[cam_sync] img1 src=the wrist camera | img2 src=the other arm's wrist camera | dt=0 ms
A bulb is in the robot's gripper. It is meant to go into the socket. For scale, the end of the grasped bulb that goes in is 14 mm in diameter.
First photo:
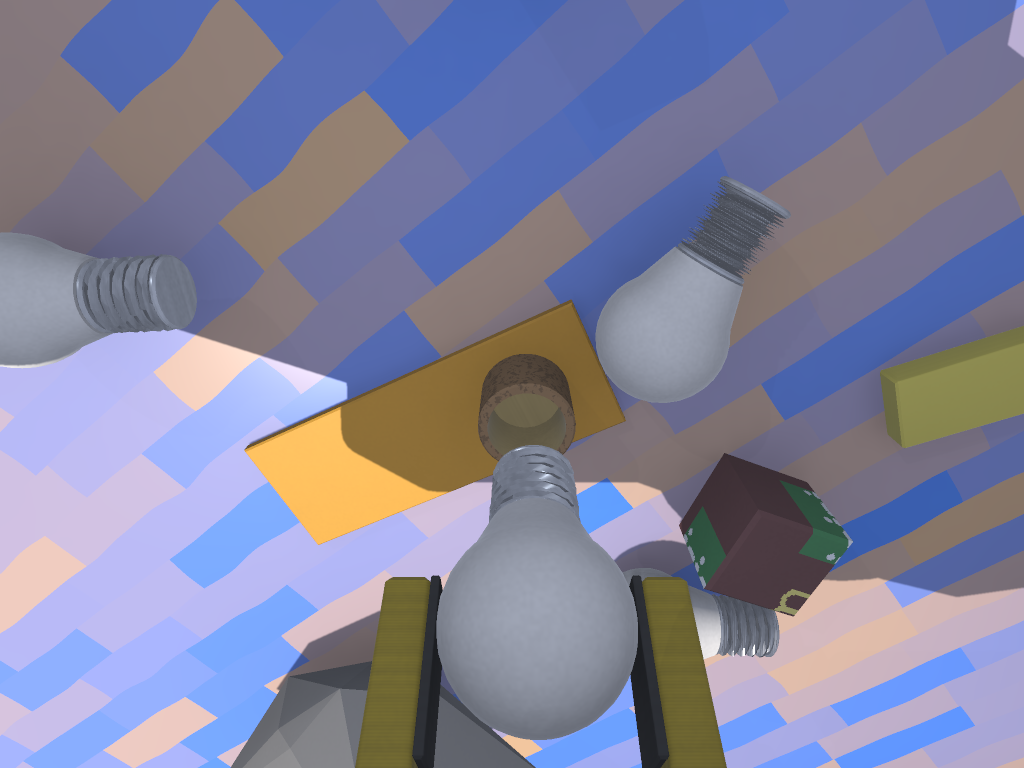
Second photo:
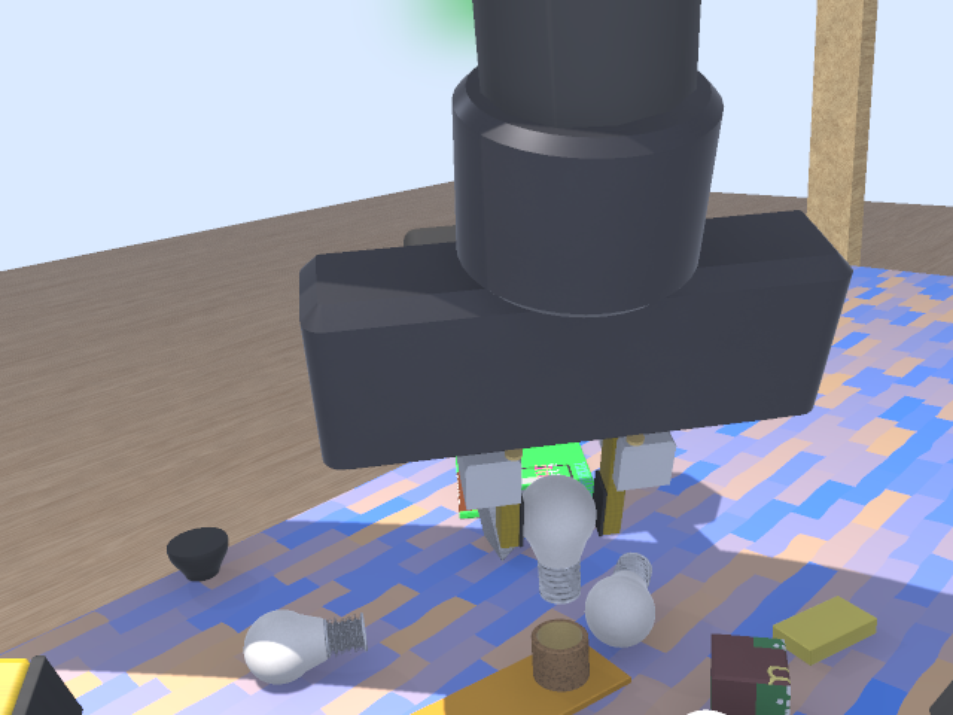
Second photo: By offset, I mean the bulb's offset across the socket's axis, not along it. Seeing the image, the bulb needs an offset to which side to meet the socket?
The left
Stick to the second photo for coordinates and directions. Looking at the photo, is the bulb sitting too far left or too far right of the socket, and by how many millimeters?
Too far right, 0.8 mm
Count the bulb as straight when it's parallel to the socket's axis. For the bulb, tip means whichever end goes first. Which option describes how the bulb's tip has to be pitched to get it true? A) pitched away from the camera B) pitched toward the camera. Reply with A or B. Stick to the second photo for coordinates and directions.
B
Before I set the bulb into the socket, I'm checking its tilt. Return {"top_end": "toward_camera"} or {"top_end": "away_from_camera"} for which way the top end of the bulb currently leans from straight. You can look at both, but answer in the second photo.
{"top_end": "toward_camera"}
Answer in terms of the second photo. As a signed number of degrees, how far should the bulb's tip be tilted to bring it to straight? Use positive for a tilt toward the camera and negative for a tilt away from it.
+3°
